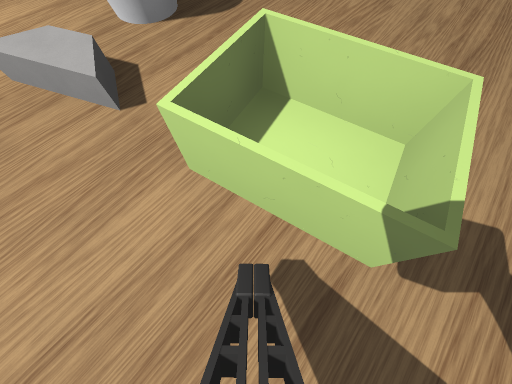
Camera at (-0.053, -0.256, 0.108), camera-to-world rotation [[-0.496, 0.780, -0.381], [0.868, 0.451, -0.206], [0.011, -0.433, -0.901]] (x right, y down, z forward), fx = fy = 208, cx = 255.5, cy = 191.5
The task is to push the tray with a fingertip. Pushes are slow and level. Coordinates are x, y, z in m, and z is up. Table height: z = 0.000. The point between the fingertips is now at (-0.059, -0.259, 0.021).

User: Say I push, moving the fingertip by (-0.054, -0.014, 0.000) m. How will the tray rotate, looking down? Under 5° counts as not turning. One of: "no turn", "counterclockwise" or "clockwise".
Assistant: clockwise
